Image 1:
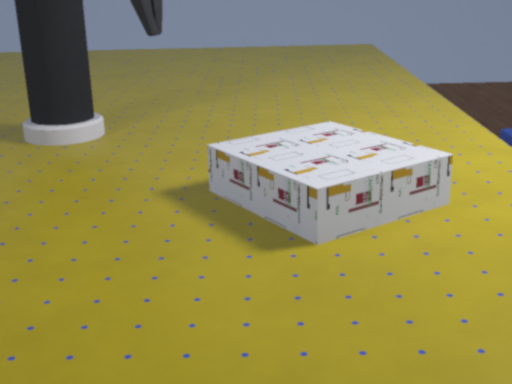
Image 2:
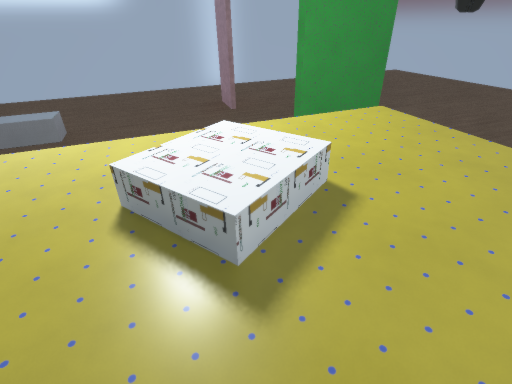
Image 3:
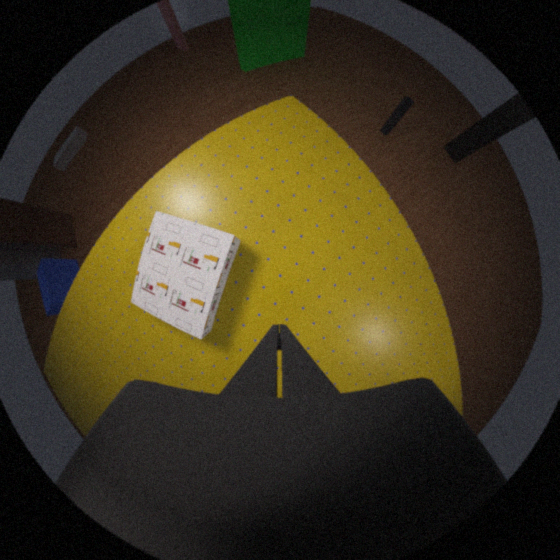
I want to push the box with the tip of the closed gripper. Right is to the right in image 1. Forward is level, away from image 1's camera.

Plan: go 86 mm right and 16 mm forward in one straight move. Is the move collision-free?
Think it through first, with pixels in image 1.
Path of the gripper's tip: (155, 35) to (292, 29)
Height above the table: 143 mm to 143 mm
Nothing is in the way.
Answer: Yes
